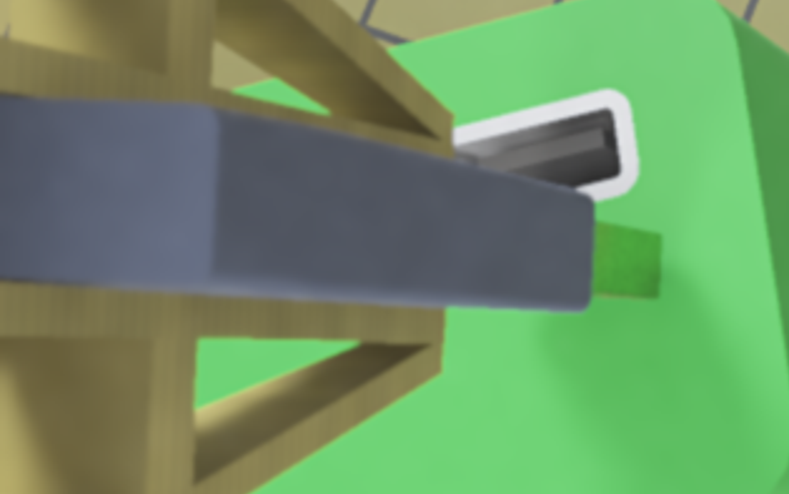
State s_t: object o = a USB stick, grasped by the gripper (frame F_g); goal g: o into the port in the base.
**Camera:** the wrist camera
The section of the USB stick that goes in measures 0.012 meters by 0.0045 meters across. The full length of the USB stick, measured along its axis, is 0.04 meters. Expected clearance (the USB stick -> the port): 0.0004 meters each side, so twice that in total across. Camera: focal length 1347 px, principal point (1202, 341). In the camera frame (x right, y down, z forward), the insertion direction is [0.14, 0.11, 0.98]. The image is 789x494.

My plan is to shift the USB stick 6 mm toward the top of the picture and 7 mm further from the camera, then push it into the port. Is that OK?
No. Tilt the USB stick's back end 4 degrees toward the top of the picture and 7 degrees further from the camera, pivoting on its tip. Twist it 14 degrees anticlockwise, as seen from its back end. Then make that move, and push it straight in.
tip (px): (575, 263)
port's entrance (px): (534, 162)
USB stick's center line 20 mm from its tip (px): (381, 236)
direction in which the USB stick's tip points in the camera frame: [0.04, 0.01, 1.00]
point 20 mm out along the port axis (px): (305, 74)
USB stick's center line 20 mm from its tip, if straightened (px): (346, 199)
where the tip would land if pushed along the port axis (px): (590, 267)
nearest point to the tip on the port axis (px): (518, 155)
